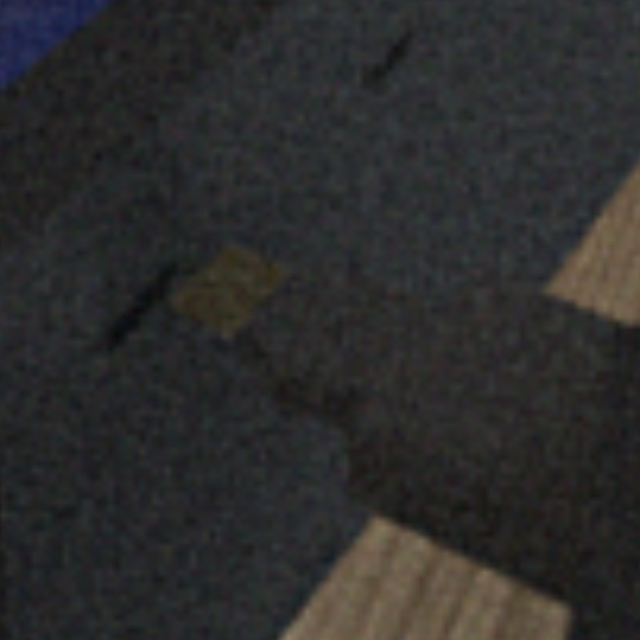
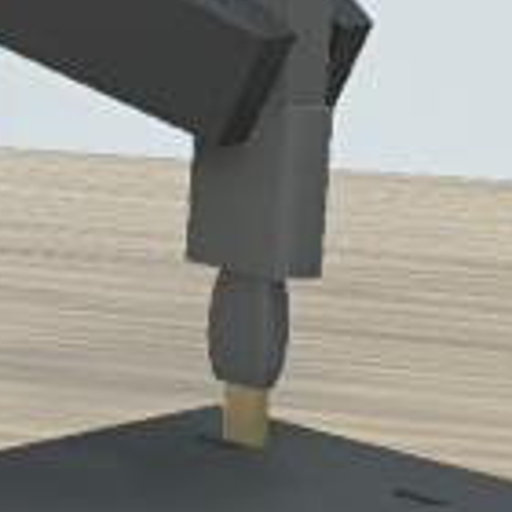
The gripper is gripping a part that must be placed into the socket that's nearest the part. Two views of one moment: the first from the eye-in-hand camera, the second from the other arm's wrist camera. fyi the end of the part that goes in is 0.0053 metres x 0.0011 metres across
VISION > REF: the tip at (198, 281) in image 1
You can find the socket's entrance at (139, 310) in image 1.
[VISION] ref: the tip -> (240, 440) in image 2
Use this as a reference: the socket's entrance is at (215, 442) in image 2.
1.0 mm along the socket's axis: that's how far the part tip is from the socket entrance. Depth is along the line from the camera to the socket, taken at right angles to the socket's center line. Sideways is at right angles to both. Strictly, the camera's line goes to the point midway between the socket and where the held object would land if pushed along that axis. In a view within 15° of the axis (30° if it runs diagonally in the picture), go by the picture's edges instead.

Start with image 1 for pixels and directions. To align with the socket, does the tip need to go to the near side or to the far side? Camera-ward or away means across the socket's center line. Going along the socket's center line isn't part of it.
Near side

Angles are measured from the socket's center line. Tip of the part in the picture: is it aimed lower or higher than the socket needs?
lower
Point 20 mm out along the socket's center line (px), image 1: (444, 465)
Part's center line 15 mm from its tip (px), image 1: (419, 378)
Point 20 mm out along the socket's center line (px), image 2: (222, 219)
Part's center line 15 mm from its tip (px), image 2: (252, 271)
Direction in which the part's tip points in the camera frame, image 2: [-0.04, 0.97, 0.23]
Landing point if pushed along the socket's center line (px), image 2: (239, 451)
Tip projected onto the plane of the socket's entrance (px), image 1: (184, 275)
